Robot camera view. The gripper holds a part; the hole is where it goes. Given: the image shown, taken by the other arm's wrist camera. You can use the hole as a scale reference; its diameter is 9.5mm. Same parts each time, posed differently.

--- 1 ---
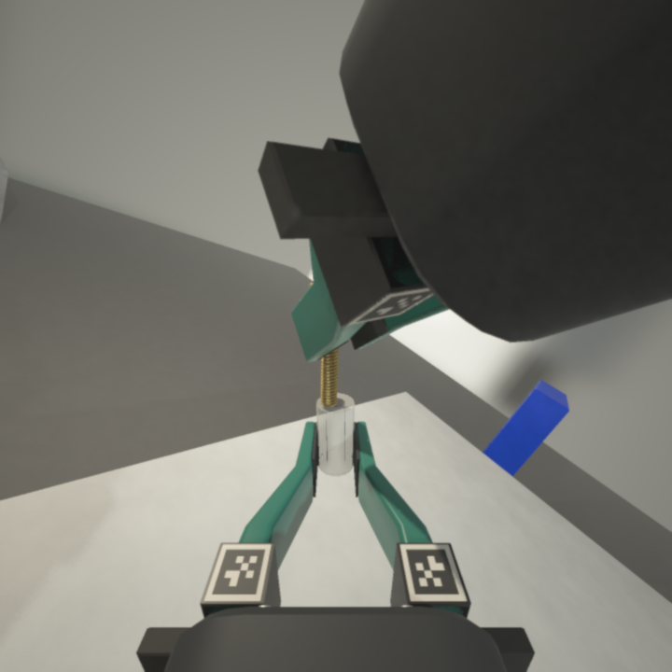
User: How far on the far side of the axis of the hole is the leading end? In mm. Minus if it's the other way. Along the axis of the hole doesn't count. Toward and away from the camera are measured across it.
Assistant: -2.7
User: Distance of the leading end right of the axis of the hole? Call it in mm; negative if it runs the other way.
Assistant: -3.2
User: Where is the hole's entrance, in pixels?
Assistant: (335, 402)
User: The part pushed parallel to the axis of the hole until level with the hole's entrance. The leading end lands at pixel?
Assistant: (328, 405)

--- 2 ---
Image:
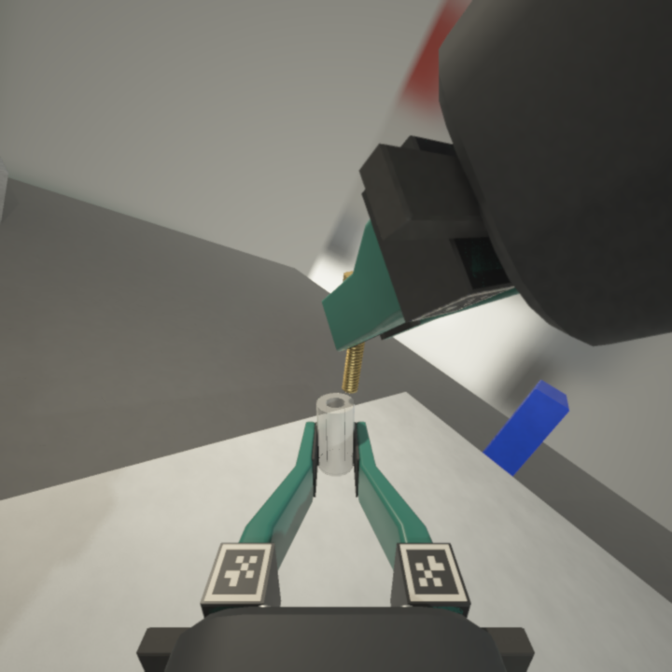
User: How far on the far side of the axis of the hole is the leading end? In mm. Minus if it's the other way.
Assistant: 3.9
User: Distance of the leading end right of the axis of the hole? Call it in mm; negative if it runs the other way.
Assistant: 7.0
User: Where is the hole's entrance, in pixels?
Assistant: (335, 402)
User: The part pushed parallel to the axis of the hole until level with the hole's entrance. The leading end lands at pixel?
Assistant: (349, 398)

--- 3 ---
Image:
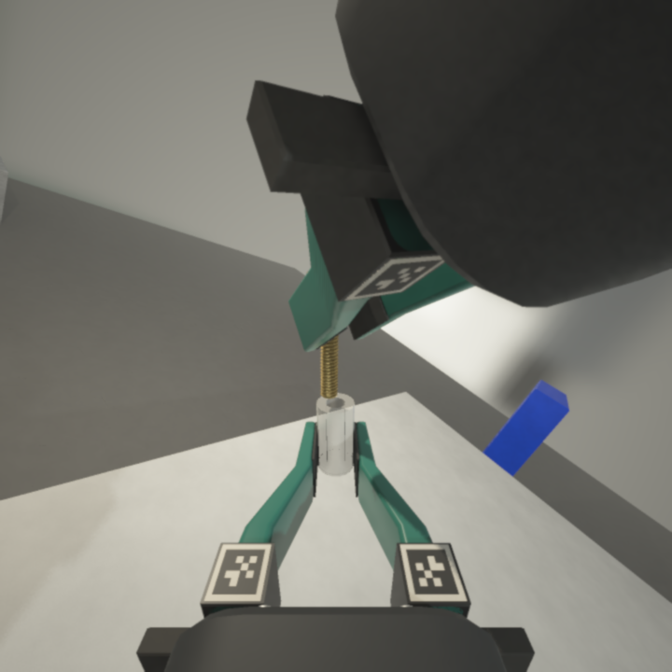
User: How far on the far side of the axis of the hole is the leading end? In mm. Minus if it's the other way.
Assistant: -4.7
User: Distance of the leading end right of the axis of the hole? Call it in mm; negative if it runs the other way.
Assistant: -3.0
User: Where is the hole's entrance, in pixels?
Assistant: (335, 402)
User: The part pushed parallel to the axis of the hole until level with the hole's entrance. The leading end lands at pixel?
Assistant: (329, 408)

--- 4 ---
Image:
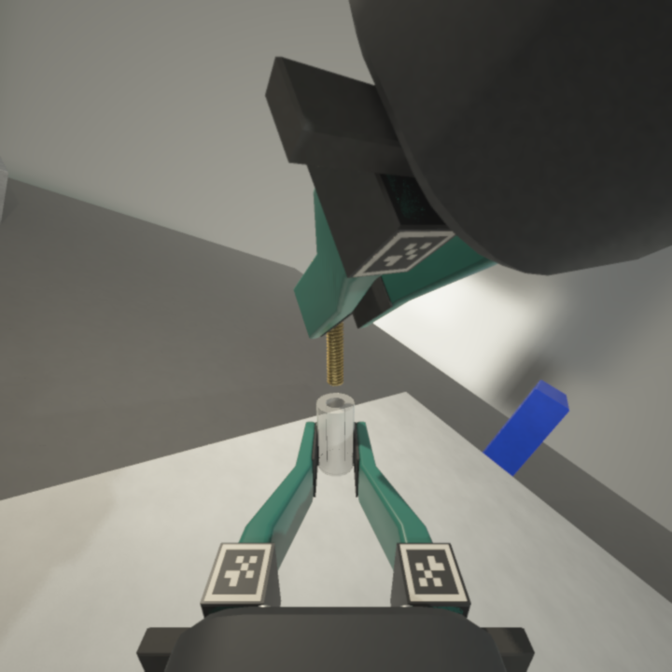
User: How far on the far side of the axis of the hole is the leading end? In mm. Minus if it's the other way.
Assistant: 0.0
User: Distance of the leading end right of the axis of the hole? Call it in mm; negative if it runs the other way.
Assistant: 0.0
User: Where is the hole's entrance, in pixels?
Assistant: (335, 402)
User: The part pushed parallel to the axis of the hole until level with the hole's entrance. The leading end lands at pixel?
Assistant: (335, 402)

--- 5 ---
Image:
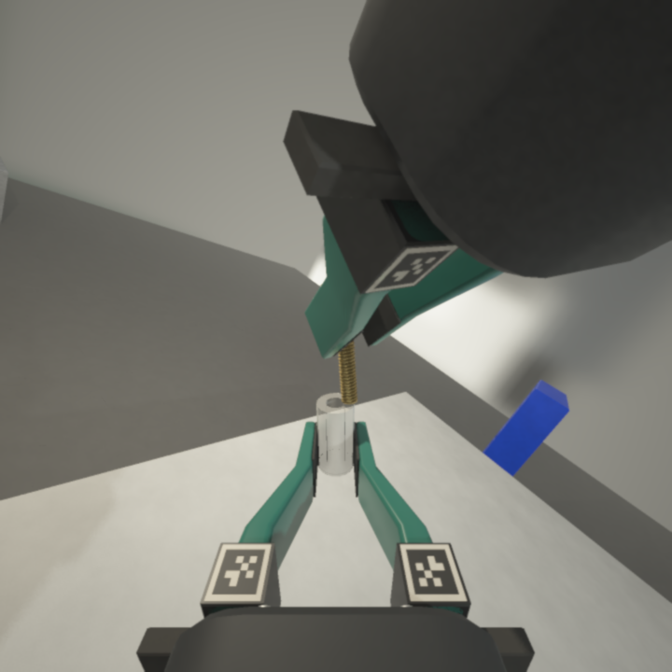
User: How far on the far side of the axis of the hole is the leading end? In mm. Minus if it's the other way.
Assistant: -0.9
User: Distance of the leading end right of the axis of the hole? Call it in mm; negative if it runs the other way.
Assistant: 6.8
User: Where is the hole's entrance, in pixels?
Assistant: (335, 402)
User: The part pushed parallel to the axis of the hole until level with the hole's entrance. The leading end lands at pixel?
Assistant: (349, 403)
